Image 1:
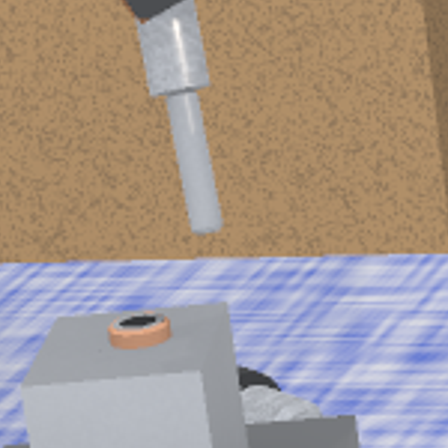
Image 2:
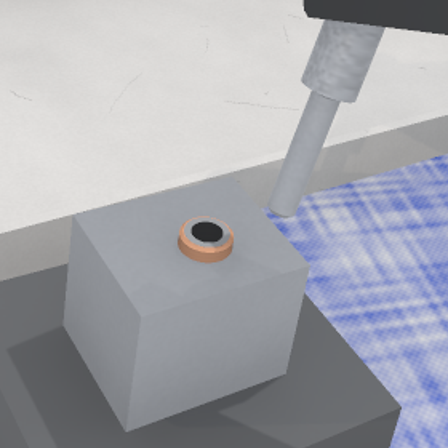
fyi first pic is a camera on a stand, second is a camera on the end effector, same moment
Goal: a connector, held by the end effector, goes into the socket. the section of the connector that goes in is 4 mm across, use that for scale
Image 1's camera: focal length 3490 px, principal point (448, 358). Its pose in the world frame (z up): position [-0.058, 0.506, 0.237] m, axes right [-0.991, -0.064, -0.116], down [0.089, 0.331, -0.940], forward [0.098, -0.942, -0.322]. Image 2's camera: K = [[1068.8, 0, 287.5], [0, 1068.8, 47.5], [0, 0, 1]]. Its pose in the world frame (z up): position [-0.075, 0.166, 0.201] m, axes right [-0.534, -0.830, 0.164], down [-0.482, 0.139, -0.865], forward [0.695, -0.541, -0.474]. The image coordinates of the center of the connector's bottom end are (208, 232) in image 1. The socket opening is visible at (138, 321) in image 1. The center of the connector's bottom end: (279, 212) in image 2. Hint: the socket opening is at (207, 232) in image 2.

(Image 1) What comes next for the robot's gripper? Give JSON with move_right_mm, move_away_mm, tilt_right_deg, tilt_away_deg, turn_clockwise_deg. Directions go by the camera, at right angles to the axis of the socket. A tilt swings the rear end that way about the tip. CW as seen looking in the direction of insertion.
{"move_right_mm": -10.2, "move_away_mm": -2.5, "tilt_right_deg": 2, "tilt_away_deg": -18, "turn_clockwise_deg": 0}
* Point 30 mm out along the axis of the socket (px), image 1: (102, 89)
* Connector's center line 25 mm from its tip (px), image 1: (169, 35)
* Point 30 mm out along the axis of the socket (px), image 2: (237, 47)
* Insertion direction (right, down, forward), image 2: [-0.16, 0.86, 0.47]
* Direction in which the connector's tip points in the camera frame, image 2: [-0.35, 0.91, 0.22]
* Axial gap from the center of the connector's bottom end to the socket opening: 9.4 mm
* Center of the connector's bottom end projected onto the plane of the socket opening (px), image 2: (268, 267)
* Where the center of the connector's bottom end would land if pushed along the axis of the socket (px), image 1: (218, 303)
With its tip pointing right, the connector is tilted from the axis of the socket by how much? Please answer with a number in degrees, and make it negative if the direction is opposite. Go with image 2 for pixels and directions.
-10.3
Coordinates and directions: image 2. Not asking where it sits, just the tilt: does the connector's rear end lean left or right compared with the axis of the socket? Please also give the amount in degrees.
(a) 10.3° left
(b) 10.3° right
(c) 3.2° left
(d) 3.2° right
b
